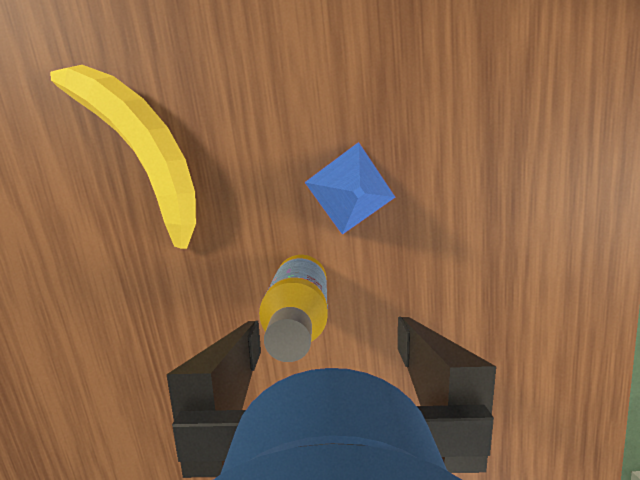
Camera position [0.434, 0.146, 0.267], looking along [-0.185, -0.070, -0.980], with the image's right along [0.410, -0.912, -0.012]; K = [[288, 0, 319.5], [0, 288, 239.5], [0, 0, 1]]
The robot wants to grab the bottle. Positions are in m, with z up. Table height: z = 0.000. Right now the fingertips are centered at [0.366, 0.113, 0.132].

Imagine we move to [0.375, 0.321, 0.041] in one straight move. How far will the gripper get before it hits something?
All the way
